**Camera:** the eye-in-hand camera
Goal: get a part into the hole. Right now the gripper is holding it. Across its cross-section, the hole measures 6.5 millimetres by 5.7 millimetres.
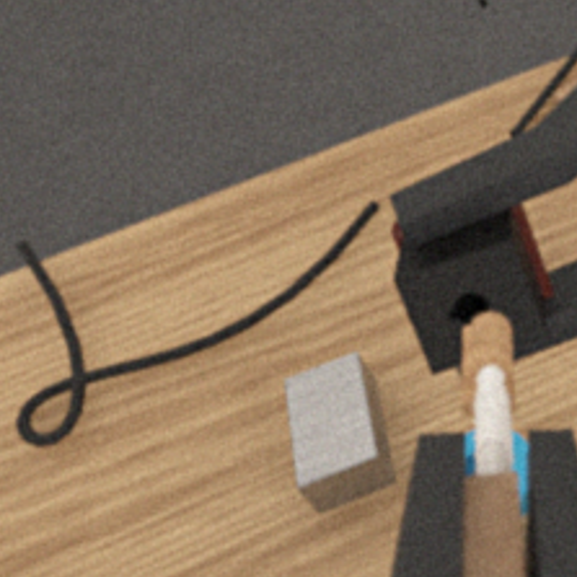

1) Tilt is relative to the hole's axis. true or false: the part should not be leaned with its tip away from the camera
false

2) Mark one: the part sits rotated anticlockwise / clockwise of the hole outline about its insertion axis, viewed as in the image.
clockwise

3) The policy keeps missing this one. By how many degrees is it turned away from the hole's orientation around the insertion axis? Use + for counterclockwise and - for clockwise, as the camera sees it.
-15°

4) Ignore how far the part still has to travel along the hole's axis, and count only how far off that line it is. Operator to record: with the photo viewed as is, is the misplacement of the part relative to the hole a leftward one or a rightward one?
Rightward

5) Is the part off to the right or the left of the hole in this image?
The right

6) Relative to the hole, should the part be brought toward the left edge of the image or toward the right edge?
It should be brought toward the left edge.

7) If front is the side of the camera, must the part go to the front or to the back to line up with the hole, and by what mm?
To the back, 9 mm.
